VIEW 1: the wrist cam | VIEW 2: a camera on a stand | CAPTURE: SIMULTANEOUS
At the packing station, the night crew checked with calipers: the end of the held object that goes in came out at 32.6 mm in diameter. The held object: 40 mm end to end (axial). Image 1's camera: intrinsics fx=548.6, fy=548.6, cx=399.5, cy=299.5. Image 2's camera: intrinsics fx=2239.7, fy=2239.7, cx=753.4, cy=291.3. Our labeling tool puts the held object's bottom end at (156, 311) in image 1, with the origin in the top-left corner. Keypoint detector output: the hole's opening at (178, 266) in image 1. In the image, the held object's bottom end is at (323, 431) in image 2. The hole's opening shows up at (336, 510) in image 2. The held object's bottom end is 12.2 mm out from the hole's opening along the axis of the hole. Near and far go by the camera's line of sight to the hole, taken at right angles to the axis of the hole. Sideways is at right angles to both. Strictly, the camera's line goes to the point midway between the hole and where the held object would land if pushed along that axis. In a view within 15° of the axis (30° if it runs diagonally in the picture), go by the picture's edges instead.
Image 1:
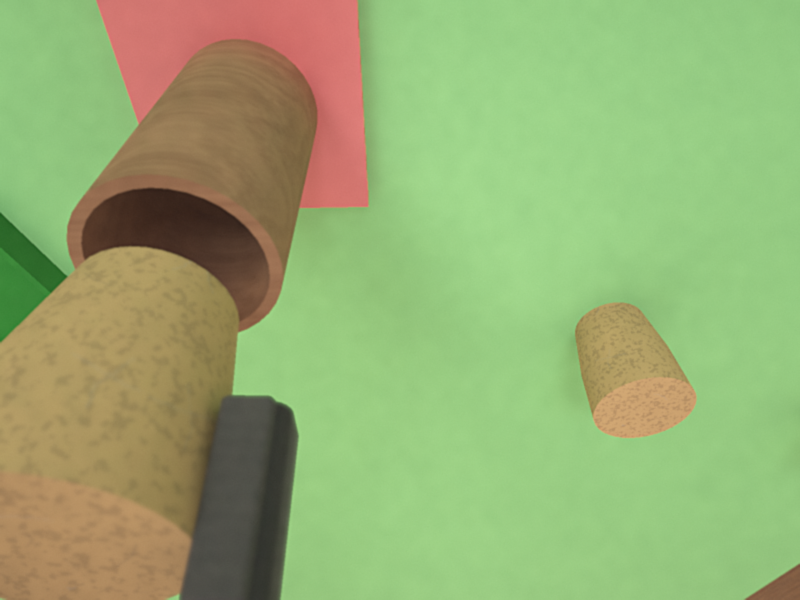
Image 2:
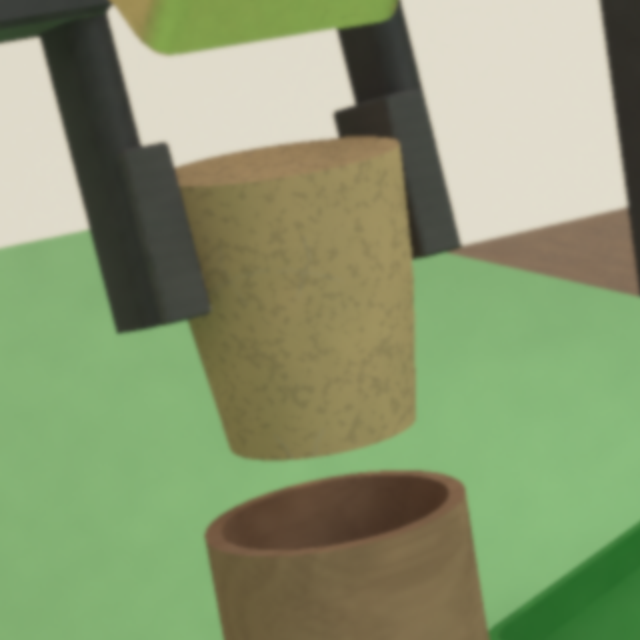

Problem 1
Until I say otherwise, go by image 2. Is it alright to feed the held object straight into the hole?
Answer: Yes. It's lined up and straight, so slide it straight in.
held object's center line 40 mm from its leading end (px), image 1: (47, 549)
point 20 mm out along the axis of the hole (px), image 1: (142, 345)
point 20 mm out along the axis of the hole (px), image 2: (313, 380)
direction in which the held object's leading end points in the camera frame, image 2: [0.12, 0.97, 0.22]
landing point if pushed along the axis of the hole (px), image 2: (337, 510)
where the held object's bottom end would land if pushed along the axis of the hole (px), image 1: (177, 267)
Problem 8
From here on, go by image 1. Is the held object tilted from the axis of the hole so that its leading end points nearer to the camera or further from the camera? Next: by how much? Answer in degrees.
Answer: further, 0.4 degrees
